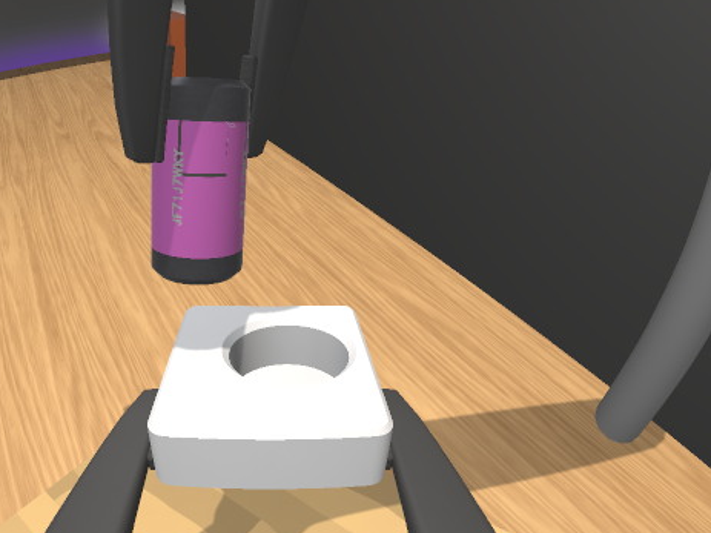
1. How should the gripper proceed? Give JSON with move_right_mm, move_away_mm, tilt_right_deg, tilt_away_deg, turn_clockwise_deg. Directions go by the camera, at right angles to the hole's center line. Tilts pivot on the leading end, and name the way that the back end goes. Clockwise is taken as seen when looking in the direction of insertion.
{"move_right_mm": 25.3, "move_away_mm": -6.9, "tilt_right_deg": -3, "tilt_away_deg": -3, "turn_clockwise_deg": 0}
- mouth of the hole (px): [289, 347]
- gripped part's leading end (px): [196, 271]
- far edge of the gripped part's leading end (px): [199, 259]
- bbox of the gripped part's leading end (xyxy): [158, 259, 234, 285]
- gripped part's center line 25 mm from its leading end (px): [198, 182]
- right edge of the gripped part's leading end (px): [234, 273]
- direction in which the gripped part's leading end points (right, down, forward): [-0.06, 0.98, 0.21]
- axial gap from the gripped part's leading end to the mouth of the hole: 21.2 mm
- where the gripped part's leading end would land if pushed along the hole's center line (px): [200, 337]
